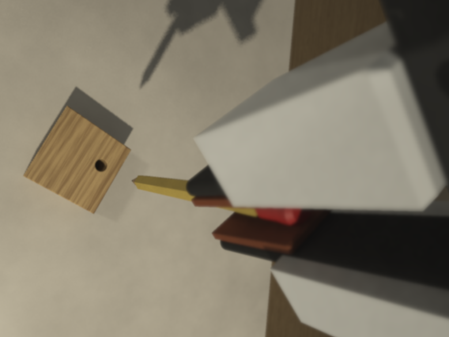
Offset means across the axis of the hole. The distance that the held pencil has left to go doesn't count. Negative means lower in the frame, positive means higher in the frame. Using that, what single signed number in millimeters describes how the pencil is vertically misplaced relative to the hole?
-7.4 mm
